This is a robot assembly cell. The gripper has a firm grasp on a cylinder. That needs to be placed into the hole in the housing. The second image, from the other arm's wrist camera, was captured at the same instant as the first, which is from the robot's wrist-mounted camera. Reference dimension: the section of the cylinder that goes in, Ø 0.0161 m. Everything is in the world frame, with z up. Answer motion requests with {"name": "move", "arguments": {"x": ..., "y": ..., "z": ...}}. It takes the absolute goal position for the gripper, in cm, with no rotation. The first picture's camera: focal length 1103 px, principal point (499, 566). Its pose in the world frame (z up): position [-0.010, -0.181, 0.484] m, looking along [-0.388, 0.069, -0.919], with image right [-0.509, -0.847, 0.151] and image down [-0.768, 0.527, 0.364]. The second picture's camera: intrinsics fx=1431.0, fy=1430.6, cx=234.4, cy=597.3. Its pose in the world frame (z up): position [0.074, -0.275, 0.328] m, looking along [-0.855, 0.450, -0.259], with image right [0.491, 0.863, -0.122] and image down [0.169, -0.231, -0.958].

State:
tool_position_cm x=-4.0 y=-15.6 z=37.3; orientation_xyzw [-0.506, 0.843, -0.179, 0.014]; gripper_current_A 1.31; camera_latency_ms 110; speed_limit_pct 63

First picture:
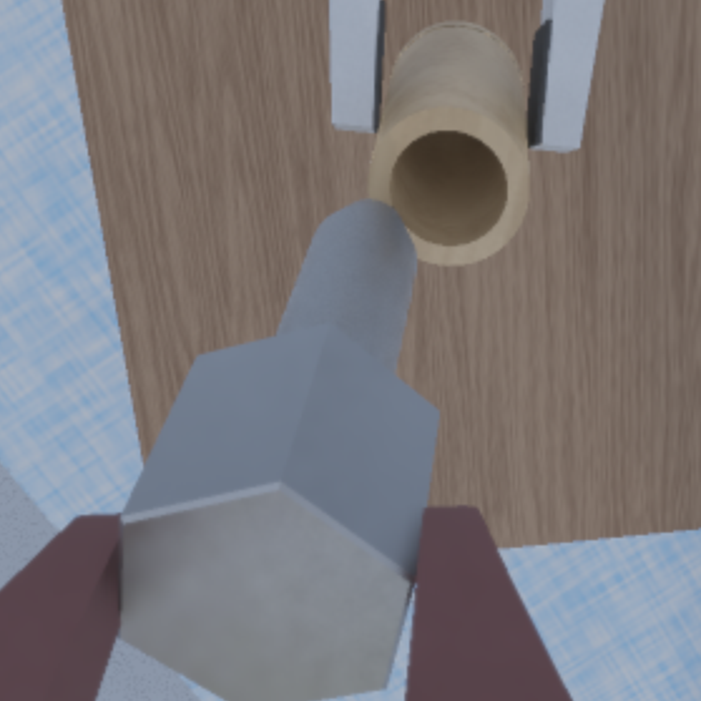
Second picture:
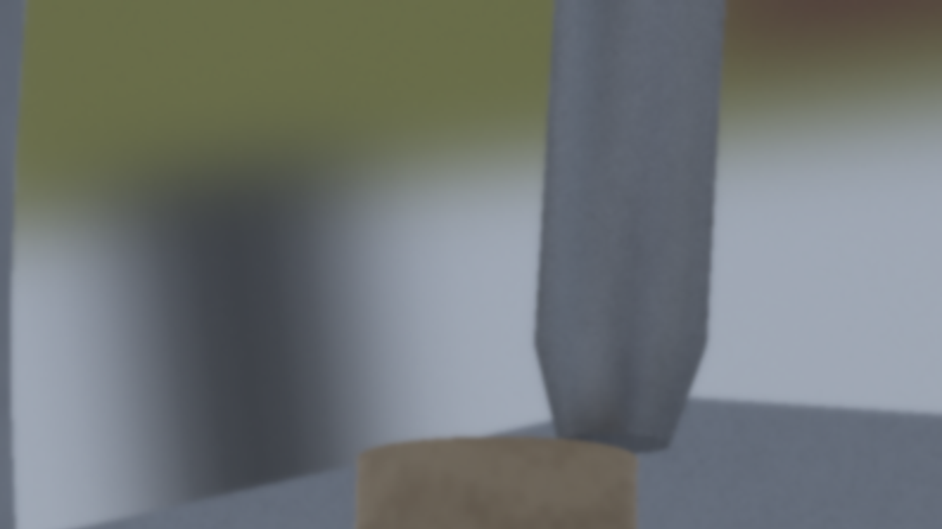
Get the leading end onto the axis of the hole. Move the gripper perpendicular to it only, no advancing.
{"name": "move", "arguments": {"x": -4.2, "y": -16.9, "z": 37.7}}
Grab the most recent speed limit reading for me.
63%
